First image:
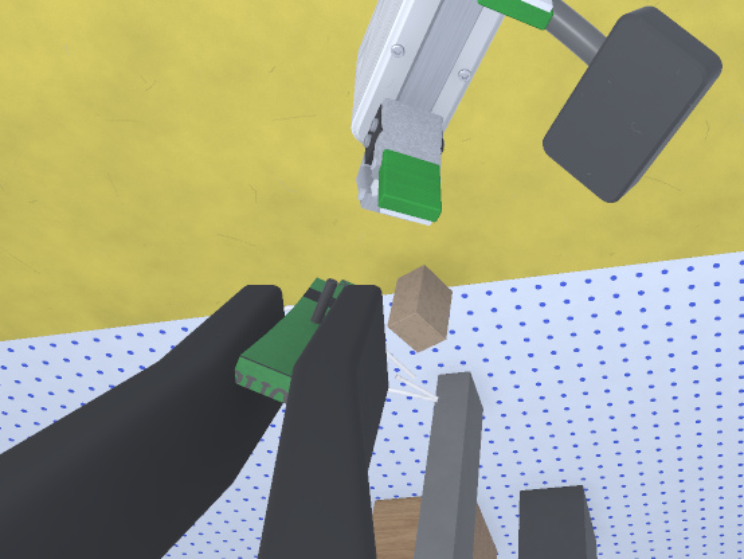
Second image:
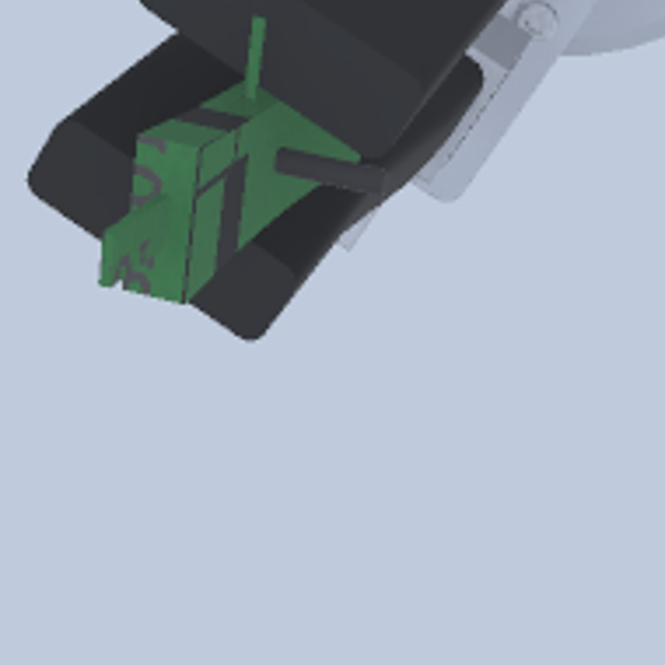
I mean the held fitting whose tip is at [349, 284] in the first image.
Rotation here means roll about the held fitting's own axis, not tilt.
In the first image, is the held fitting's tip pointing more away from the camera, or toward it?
Away
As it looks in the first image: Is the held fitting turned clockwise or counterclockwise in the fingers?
Clockwise
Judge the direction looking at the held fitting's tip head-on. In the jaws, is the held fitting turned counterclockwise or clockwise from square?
Counterclockwise
